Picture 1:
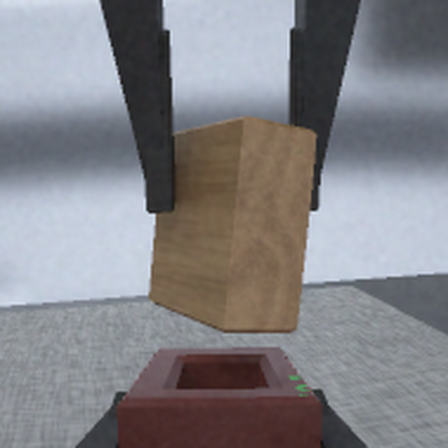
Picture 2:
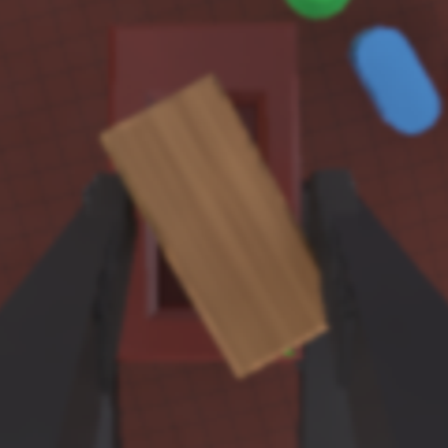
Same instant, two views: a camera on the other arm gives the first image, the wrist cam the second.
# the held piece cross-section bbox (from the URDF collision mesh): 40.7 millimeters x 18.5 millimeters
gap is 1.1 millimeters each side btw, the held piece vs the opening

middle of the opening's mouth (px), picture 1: [221, 369]
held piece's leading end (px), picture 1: [215, 316]
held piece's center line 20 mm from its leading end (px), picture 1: [223, 233]
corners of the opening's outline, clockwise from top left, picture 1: [183, 355], [258, 354], [272, 386], [172, 387]
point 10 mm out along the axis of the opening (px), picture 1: [221, 328]
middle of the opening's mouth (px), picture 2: [207, 205]
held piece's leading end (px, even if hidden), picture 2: [199, 206]
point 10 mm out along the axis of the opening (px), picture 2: [206, 206]
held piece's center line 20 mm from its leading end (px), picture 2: [209, 214]
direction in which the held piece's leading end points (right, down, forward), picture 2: [-0.09, 0.15, 0.98]
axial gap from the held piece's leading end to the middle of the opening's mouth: 12.7 mm
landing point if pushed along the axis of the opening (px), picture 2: [200, 205]
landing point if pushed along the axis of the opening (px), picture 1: [216, 368]
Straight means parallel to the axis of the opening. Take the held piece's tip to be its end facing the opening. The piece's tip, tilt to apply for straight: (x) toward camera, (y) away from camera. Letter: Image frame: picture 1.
x
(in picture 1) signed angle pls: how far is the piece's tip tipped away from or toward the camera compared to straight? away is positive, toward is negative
+4°
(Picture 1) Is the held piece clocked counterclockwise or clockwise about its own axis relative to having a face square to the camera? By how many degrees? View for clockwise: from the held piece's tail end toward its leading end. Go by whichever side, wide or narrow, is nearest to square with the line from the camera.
29 degrees counterclockwise
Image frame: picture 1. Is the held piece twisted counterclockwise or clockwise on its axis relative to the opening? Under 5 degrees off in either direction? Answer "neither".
counterclockwise
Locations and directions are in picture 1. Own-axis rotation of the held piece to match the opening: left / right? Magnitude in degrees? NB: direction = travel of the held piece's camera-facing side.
29 degrees left
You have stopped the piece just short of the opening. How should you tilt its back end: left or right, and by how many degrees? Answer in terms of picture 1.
Left, 6°
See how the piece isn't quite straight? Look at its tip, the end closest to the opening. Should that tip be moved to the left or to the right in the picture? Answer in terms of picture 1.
Right
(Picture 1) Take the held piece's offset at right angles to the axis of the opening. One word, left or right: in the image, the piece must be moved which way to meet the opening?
right
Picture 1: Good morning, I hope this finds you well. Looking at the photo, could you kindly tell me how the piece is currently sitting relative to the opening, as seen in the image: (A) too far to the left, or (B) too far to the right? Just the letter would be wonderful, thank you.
A
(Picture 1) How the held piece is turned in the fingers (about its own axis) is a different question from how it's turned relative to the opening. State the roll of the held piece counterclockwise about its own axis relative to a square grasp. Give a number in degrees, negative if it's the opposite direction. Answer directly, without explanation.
+28
